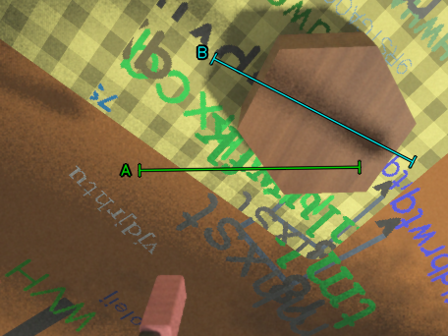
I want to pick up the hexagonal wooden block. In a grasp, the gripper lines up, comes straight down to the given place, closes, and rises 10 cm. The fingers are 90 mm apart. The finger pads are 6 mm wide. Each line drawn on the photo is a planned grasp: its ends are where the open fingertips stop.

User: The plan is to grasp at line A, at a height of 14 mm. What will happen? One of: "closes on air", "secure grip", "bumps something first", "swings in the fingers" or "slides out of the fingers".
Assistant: bumps something first
